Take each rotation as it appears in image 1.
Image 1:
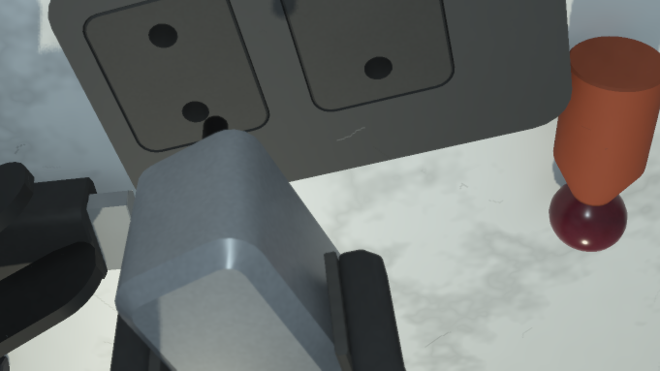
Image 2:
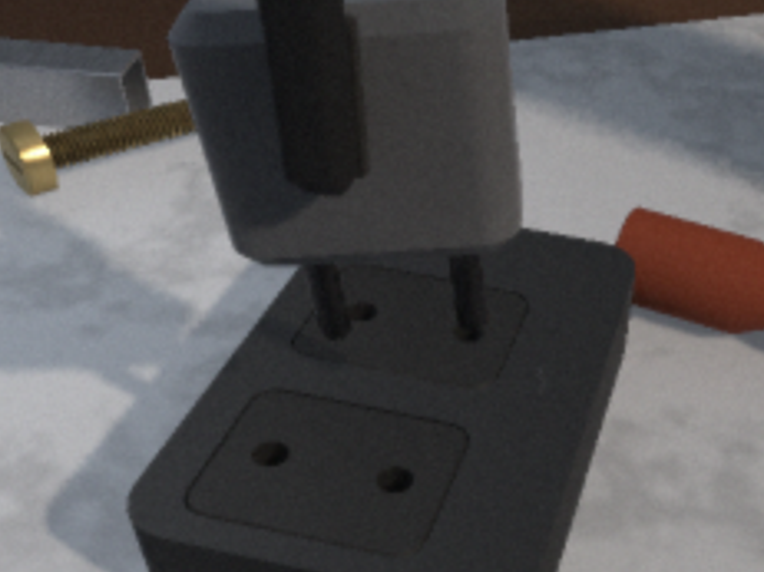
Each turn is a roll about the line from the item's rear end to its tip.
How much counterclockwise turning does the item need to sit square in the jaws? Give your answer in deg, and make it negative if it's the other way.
-15

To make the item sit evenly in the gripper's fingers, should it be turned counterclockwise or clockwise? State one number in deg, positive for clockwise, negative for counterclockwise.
15
